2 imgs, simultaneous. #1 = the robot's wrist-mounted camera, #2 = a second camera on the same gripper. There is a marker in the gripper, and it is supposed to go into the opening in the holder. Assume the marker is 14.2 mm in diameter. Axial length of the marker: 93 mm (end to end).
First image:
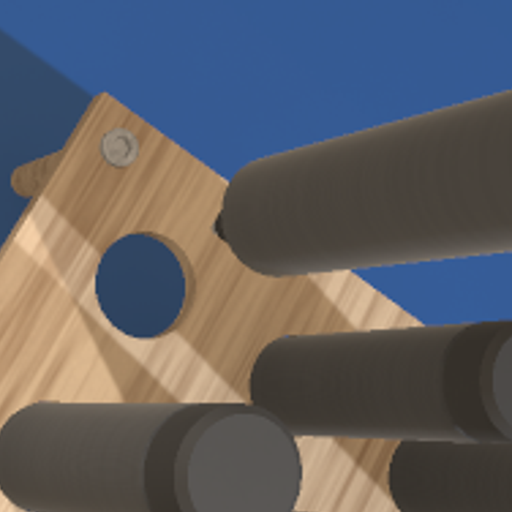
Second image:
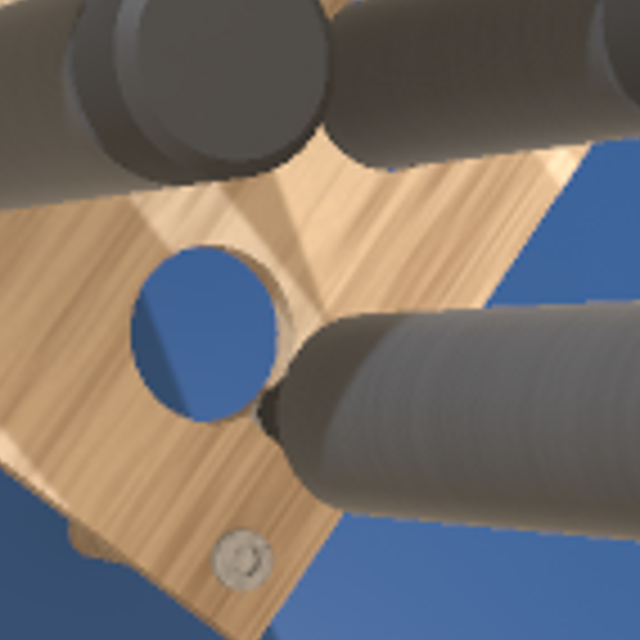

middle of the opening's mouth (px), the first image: (146, 285)
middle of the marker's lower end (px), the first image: (216, 228)
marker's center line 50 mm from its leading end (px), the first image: (415, 190)
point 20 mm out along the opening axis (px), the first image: (210, 275)
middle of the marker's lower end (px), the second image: (257, 412)
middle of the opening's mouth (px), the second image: (213, 334)
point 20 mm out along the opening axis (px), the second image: (312, 334)
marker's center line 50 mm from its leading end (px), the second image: (616, 420)
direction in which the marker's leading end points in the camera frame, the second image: [-0.52, -0.10, 0.85]
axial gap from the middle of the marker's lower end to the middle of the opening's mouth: 16.6 mm
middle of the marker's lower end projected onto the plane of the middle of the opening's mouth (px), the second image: (179, 407)
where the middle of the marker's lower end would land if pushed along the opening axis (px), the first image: (163, 240)
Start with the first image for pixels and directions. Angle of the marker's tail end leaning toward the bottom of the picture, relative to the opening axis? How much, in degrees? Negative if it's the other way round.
+1
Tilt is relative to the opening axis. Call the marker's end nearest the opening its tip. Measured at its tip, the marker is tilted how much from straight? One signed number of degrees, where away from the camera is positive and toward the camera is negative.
+3°
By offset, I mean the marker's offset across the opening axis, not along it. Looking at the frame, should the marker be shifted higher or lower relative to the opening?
Lower
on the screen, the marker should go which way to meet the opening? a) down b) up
a
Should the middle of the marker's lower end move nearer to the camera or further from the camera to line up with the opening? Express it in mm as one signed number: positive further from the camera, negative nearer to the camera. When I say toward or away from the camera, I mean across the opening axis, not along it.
-3.7
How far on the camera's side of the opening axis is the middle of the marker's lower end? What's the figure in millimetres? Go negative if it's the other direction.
-3.7
